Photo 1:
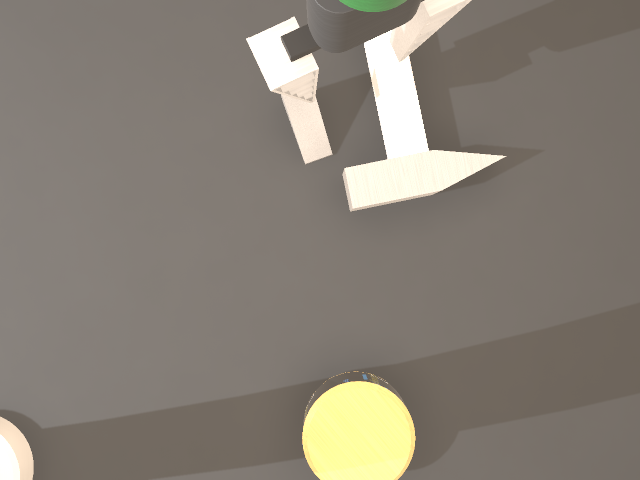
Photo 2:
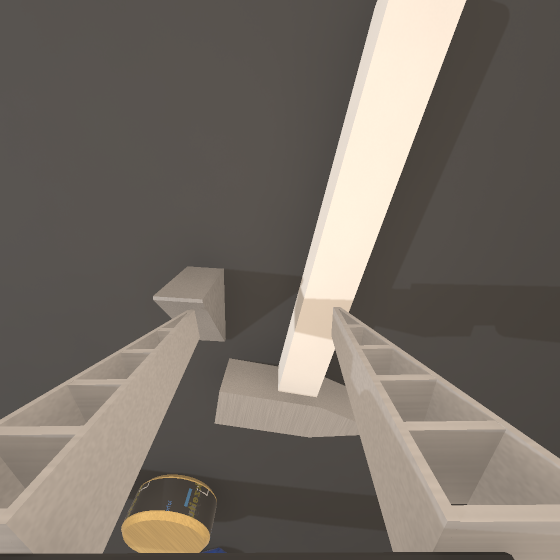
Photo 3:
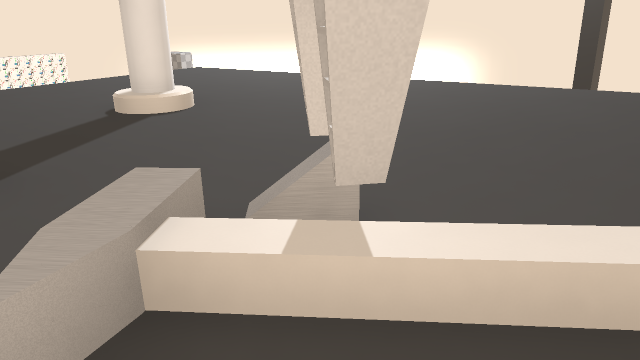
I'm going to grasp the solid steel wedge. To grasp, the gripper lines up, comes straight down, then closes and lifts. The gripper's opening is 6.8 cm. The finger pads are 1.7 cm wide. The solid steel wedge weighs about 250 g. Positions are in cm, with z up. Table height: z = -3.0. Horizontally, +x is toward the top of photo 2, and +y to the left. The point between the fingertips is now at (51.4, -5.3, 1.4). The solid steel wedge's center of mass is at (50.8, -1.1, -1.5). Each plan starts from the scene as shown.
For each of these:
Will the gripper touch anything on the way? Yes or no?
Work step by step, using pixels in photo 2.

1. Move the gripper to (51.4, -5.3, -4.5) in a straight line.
Path of the gripper's tip: (264, 322) to (269, 278)
Height above the table: 4.4 cm to -1.5 cm
After 0.3 cm, a finger hits the solid steel wedge at (196, 306).
Answer: Yes

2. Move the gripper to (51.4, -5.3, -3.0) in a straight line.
Path of the gripper's tip: (264, 322) to (268, 287)
Height above the table: 4.4 cm to 0.0 cm
After 0.3 cm, a finger hits the solid steel wedge at (196, 306).
Answer: Yes
